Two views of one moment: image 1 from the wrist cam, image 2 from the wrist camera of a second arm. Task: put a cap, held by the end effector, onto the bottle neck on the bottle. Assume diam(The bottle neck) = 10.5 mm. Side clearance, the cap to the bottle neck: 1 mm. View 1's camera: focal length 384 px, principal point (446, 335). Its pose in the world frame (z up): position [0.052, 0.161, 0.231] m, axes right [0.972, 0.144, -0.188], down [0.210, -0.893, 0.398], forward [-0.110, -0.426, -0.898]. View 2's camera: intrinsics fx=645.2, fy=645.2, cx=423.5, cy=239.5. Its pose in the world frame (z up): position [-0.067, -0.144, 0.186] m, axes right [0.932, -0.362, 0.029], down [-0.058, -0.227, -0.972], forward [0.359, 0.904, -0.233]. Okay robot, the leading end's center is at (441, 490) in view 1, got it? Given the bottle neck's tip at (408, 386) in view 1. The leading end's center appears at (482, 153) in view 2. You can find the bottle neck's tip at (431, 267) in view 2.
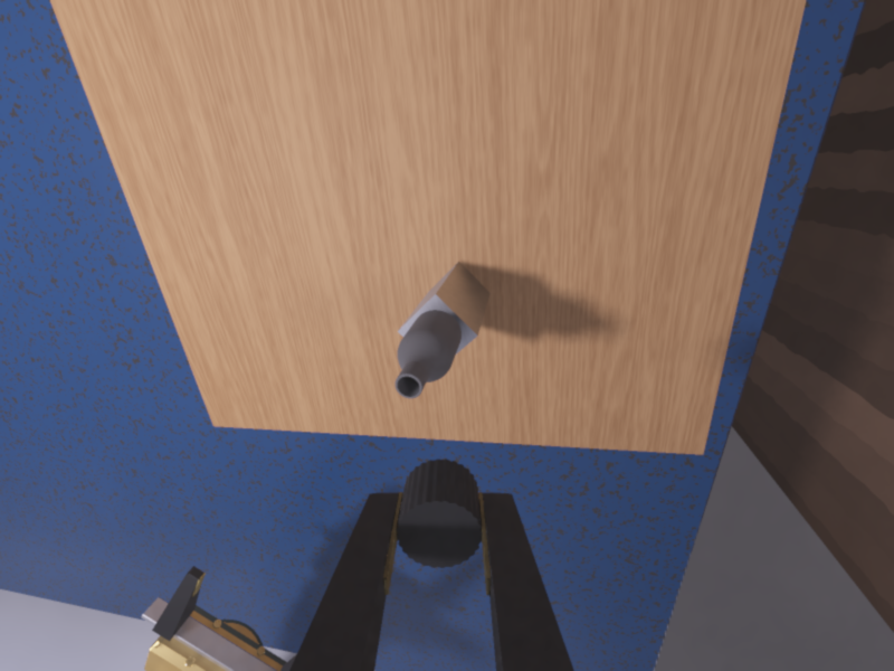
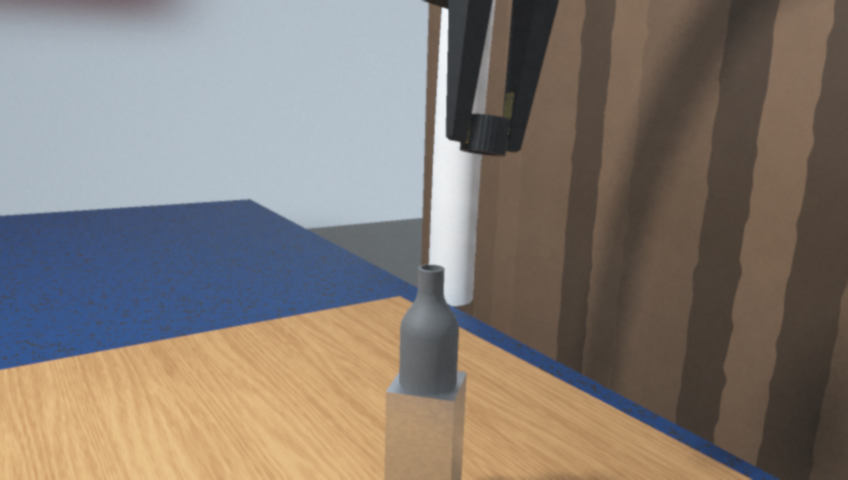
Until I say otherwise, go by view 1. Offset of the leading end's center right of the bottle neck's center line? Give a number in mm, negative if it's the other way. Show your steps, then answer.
Leading end at (441, 490), bottle neck at (408, 386)
Gap along the axis ≈ 44.8 mm
Pushed straight on, it lands at (466, 393)
Its miss has a component of 56.7 px right
Scale that way ≈ 2.8 px/mm
Offset = 56.7 / 2.8 = 20.3 mm
Answer: 20.3
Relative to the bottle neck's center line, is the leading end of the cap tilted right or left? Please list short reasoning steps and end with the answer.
Leading end at (441, 490)
10 mm back along its center line: (439, 521)
If it were straight, that would be at (432, 523)
The difference has a component of 5.9 px right
At about 4.48 px/mm, that's 5.9 / 4.48 = 1.3 mm
Its rear end leans asin(1.3 / 10) = 7° that way, so its leading end points left
Answer: Left
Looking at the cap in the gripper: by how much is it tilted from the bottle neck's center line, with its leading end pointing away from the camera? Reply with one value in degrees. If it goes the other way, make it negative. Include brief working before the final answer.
Leading end at (441, 490)
10 mm back along its center line: (439, 521)
If it were straight, that would be at (432, 523)
The difference has a component of 4.6 px toward the camera
At about 3.11 px/mm, that's 4.6 / 3.11 = 1.5 mm
Its rear end leans asin(1.5 / 10) = 9° that way, so its leading end points away from the camera
Answer: 9
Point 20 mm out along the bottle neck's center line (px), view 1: (390, 419)
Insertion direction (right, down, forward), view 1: [0.19, -0.40, 0.90]
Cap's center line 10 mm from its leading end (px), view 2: (485, 127)
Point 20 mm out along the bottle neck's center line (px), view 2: (433, 218)
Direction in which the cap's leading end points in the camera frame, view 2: [-0.13, 0.99, 0.06]
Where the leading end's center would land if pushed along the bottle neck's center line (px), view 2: (476, 262)
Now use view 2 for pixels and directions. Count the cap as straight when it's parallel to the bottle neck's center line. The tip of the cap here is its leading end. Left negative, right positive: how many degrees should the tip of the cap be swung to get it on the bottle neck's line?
5°
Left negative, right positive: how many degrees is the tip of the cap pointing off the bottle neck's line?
-5°
